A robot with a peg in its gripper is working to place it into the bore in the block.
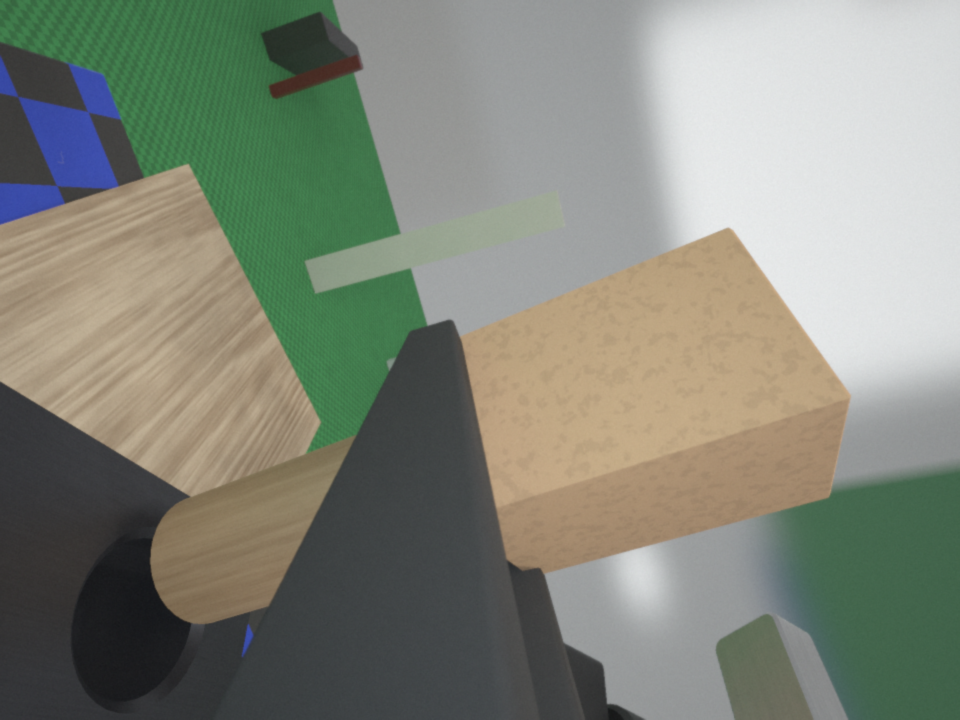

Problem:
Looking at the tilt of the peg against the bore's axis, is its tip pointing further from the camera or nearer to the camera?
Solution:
further
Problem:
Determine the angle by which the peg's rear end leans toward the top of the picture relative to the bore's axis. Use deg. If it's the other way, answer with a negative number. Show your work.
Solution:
Tip at (205,557)
50 mm back along its center line: (406,489)
If it were straight, that would be at (423,517)
The difference has a component of 28.4 px toward the top of the picture
At about 5.23 px/mm, that's 28.4 / 5.23 = 5.4 mm
Its rear end leans asin(5.4 / 50) = 6° that way, so its tip points toward the bottom of the picture
Answer: +6
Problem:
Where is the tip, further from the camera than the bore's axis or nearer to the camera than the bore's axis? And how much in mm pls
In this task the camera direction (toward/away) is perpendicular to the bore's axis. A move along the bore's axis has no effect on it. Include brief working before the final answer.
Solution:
Tip at (205,557), bore at (148,613)
Gap along the axis ≈ 8.0 mm
Pushed straight in, it lands at (173,562)
Its miss has a component of 24.4 px further from the camera
Scale that way ≈ 3.72 px/mm
Offset = 24.4 / 3.72 = 6.6 mm
Answer: 6.6 mm further
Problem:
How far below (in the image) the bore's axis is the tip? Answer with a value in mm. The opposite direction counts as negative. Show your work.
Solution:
Tip at (205,557), bore at (148,613)
Gap along the axis ≈ 8.0 mm
Pushed straight in, it lands at (173,562)
Its miss has a component of 46.4 px toward the top of the picture
Scale that way ≈ 5.06 px/mm
Offset = 46.4 / 5.06 = 9.2 mm
Answer: -9.2
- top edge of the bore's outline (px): (150,536)
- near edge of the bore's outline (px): (81,628)
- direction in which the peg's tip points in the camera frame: [-0.90, 0.35, 0.25]
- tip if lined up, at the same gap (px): (183,607)
